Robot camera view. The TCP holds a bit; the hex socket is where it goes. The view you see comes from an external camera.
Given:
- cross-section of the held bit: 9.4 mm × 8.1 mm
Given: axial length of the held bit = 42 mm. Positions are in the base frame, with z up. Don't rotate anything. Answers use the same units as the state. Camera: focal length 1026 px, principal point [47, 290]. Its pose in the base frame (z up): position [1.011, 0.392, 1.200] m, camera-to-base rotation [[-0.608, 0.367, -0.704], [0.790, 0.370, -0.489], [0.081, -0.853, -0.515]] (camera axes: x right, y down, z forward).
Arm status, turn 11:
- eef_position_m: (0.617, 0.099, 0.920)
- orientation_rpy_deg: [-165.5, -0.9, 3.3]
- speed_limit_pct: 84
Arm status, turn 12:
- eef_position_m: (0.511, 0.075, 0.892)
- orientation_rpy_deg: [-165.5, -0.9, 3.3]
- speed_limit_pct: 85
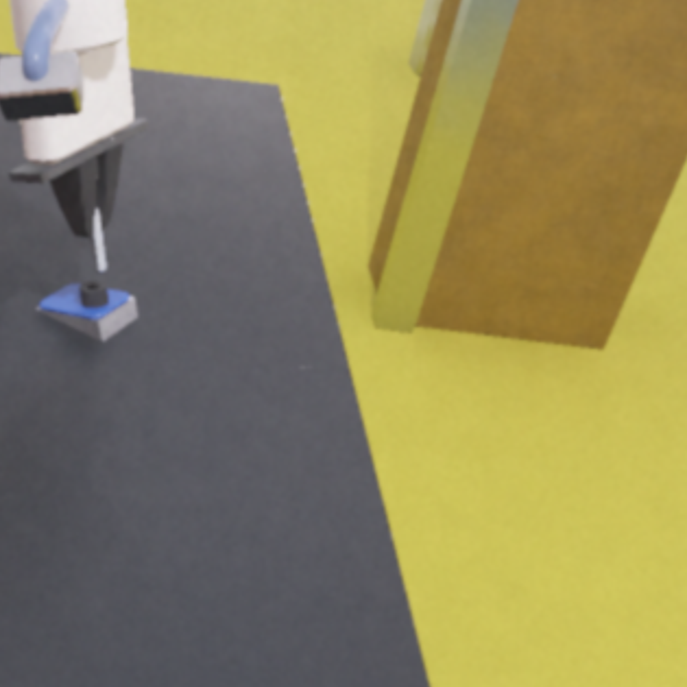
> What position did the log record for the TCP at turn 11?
(0.617, 0.099, 0.920)
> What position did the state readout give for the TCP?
(0.511, 0.075, 0.892)
